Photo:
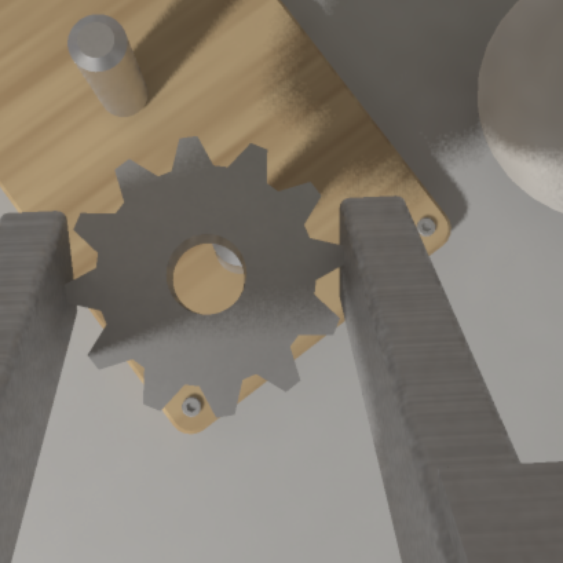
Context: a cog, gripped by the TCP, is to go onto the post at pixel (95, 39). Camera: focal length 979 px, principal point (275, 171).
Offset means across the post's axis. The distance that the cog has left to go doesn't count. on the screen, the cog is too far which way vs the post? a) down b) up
a
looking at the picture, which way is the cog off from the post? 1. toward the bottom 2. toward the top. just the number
1
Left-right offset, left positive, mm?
-20 mm
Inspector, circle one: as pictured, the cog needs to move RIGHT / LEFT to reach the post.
Left
